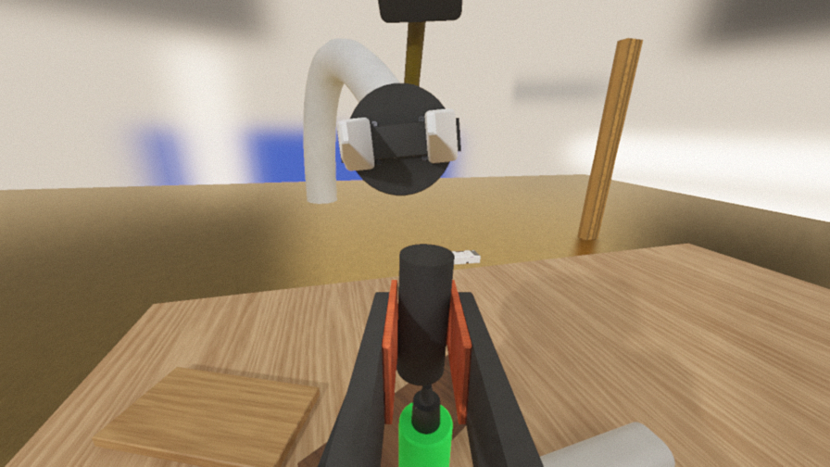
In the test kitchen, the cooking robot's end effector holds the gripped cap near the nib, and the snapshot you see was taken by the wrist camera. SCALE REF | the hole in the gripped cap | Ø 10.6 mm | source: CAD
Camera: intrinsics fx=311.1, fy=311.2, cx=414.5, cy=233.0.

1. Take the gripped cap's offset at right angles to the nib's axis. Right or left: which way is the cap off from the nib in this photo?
It's off to the left.
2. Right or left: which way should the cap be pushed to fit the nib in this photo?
It should be pushed to the right.
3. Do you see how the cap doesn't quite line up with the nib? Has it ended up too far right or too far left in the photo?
It's ended up too far left.
